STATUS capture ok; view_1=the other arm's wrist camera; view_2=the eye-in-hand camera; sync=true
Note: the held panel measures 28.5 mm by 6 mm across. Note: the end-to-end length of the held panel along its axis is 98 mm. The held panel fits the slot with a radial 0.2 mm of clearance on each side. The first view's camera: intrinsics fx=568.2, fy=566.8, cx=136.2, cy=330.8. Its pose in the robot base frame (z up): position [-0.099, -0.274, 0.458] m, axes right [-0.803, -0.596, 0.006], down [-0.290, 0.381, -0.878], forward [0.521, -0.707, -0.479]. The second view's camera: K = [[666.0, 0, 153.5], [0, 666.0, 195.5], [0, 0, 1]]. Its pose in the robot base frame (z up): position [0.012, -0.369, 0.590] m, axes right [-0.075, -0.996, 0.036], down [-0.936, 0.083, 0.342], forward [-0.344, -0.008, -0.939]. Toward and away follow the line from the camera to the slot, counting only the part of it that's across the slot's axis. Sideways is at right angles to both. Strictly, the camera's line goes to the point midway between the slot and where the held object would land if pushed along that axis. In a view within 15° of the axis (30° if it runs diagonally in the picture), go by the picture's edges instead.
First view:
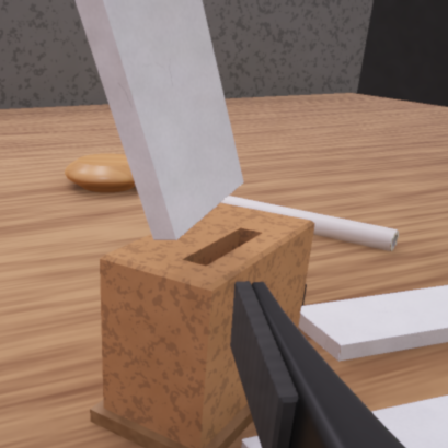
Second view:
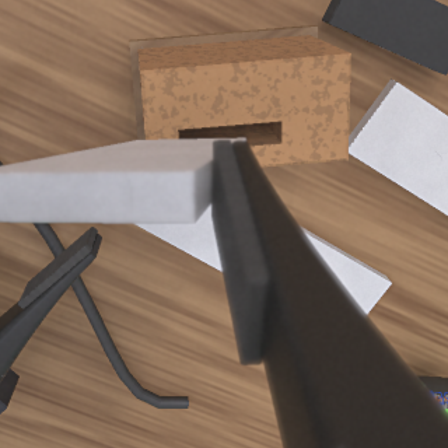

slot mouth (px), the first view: [224, 245]
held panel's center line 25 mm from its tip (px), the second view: [175, 156]
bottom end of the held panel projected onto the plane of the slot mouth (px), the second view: [187, 139]
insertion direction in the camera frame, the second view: [-0.04, -0.34, 0.94]

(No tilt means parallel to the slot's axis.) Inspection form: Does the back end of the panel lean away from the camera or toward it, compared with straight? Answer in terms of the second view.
The back end leans 17° toward the camera.

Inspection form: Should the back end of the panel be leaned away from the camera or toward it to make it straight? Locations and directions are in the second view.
The back end should be leaned 17° away from the camera.
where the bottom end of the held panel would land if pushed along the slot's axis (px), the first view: [198, 259]
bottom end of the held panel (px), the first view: [201, 210]
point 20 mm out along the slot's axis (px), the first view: [231, 162]
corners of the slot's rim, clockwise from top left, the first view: [181, 259], [240, 227], [263, 232], [206, 266]
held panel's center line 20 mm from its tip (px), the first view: [176, 120]
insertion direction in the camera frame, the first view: [-0.01, 0.88, 0.48]

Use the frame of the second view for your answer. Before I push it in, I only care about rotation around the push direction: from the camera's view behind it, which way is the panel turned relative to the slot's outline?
Clockwise

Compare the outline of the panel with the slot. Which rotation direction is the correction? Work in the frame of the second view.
Counterclockwise
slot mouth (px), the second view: [230, 136]
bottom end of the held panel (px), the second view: [191, 150]
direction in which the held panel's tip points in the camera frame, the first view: [0.31, 0.82, 0.48]
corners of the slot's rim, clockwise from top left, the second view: [178, 129], [282, 121], [282, 143], [179, 152]
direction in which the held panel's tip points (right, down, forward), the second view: [0.20, -0.12, 0.97]
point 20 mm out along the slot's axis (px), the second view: [242, 157]

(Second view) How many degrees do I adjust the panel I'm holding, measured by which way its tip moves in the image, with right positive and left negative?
-7°

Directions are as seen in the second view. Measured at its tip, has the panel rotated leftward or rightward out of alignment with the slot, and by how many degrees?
Rightward, 7°
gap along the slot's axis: 11.5 mm

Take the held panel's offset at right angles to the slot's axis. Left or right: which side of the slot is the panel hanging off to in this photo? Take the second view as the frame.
left

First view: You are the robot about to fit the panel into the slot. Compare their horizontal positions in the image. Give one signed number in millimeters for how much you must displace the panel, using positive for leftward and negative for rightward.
-6.0 mm

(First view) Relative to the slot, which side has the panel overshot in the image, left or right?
Left
